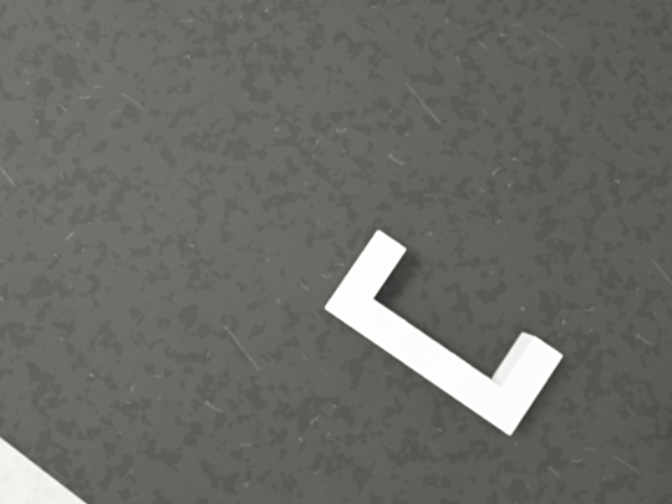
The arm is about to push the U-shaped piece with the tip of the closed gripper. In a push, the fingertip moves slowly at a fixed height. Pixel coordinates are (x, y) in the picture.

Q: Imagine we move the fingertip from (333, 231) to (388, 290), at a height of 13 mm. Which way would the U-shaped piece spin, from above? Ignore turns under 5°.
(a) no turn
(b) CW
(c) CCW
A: a
